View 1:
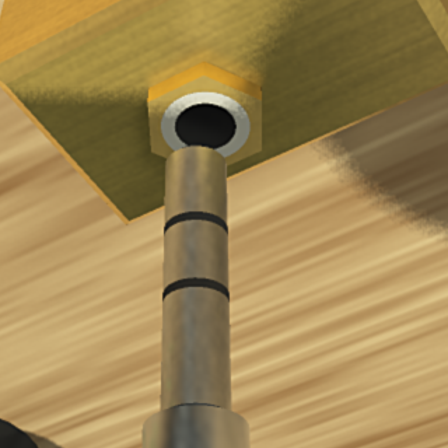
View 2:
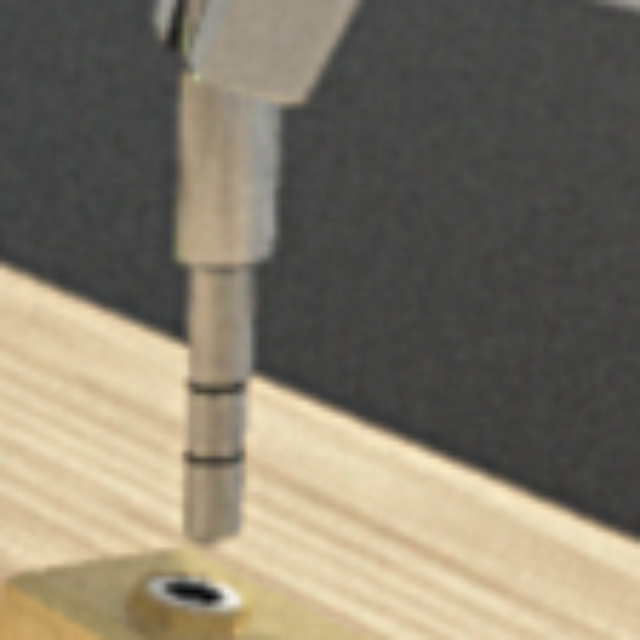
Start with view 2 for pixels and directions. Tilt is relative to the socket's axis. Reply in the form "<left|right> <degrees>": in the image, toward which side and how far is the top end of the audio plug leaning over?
left 11

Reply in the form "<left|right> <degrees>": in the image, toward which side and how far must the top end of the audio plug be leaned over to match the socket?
right 11

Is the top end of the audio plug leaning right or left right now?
Left

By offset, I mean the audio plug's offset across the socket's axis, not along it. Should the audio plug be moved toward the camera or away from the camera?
toward the camera

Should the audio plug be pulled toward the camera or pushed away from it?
pulled

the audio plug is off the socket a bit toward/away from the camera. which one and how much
away, 1 mm

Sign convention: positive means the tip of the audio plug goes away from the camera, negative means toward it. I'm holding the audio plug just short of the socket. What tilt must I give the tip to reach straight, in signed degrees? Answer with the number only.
-4

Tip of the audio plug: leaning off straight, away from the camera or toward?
Away
